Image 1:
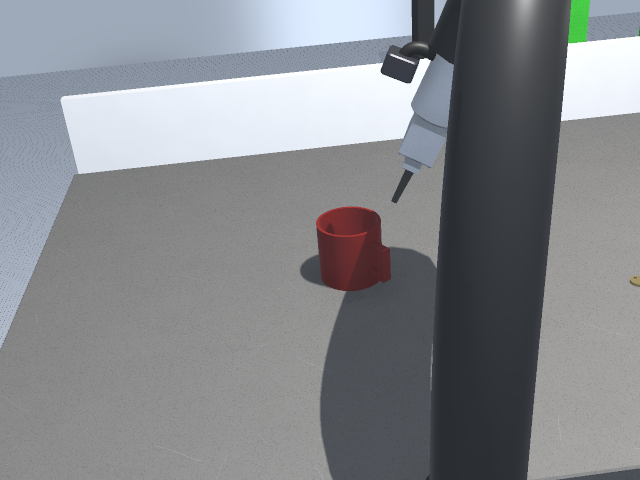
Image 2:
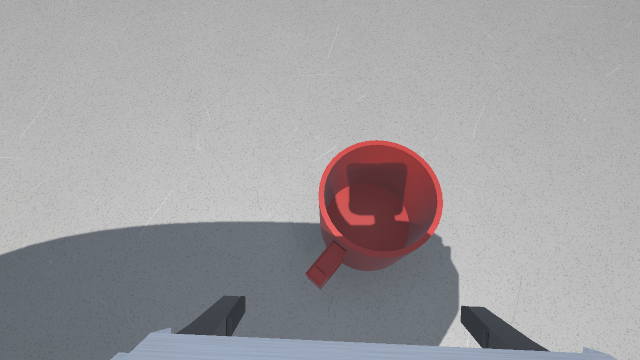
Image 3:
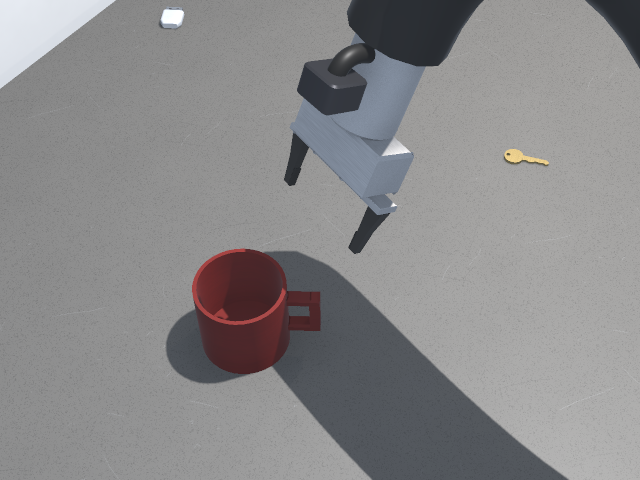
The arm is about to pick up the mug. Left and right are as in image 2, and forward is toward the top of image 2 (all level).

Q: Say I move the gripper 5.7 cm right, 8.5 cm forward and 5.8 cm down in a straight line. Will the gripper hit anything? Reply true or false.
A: false
